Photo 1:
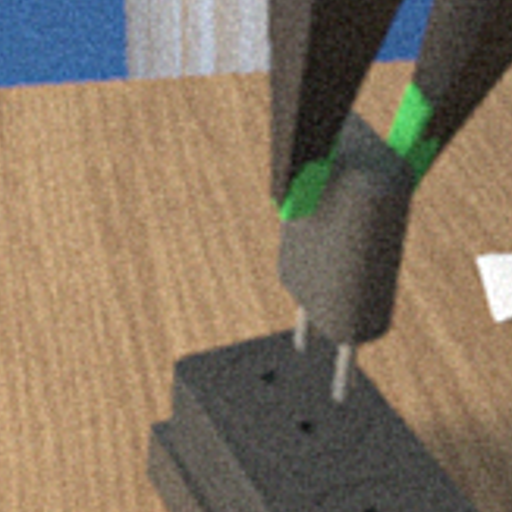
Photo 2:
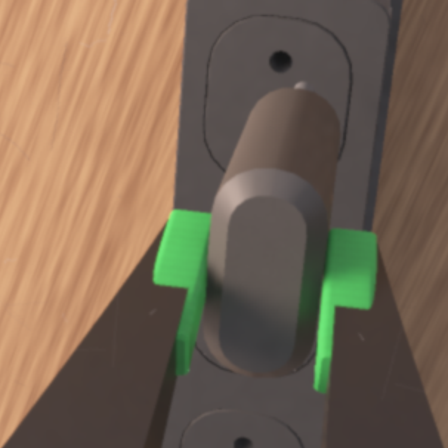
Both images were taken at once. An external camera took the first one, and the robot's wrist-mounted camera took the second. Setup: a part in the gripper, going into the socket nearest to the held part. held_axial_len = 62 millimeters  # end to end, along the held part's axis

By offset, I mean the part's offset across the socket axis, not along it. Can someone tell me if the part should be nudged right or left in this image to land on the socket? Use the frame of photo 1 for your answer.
It should be nudged left.
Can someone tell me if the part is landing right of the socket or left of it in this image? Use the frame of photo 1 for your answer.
It's landing right of it.
